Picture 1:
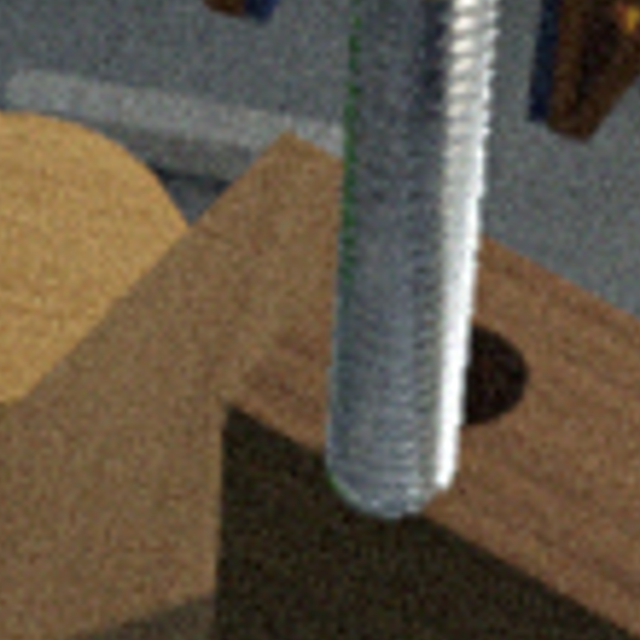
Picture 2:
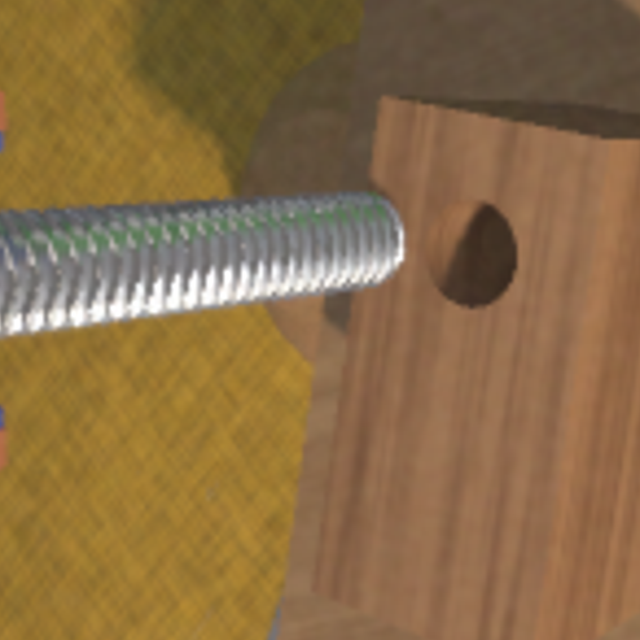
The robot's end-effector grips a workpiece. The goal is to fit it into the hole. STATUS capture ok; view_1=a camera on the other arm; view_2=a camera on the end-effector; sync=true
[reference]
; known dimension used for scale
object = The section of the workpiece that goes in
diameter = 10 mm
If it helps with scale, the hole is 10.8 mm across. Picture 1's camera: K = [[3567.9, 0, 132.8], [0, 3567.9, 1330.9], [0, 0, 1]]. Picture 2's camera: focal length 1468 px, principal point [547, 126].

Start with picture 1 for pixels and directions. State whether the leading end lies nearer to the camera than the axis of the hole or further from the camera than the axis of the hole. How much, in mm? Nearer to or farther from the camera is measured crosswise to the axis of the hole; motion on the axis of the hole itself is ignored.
11 mm nearer

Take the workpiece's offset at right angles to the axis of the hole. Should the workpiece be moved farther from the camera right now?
Yes

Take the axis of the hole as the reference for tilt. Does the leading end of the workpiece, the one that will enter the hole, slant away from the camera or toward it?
away
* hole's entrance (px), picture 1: [461, 374]
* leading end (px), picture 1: [387, 468]
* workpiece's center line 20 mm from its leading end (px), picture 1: [401, 295]
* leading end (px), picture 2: [370, 238]
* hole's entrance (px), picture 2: [470, 253]
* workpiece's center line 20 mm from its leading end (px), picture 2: [227, 252]
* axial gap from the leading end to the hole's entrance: 1 mm
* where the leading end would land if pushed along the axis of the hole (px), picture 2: [373, 238]
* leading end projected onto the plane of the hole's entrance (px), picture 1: [386, 472]

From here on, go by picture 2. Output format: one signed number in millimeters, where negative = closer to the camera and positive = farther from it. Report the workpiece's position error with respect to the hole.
12
